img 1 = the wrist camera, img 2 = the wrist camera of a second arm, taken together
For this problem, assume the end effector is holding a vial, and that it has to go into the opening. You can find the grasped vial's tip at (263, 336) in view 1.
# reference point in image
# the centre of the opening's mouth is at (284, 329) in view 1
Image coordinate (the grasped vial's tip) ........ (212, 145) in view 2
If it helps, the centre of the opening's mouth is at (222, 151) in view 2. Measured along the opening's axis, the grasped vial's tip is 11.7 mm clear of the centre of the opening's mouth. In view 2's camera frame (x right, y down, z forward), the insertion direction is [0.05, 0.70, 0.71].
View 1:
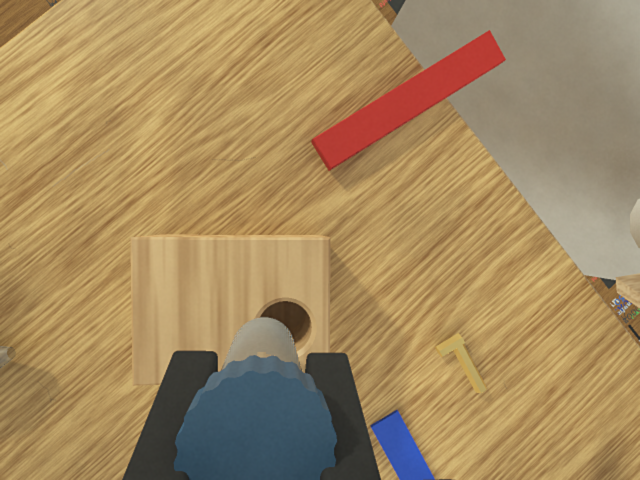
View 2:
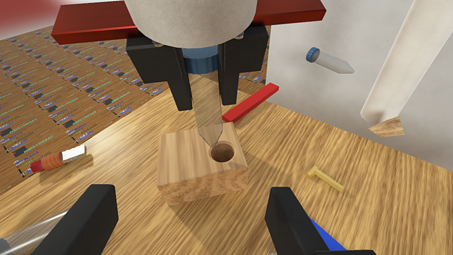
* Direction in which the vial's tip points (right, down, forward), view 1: [-0.13, 0.03, 0.99]
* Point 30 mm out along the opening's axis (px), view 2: (220, 131)
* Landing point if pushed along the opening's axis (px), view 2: (213, 152)
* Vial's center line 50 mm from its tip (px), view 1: (261, 374)
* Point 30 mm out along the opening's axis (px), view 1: (286, 351)
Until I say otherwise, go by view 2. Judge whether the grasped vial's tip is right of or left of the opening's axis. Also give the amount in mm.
Left, 9 mm
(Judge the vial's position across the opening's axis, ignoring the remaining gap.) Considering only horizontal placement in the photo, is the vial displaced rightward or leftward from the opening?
It's displaced leftward.
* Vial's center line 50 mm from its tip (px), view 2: (207, 102)
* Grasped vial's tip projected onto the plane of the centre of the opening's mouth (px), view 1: (264, 328)
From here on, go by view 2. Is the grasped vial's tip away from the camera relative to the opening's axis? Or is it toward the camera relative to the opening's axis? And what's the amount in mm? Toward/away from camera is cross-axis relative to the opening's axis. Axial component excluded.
0 mm
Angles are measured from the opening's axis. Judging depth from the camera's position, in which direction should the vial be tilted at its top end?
Toward the camera's position
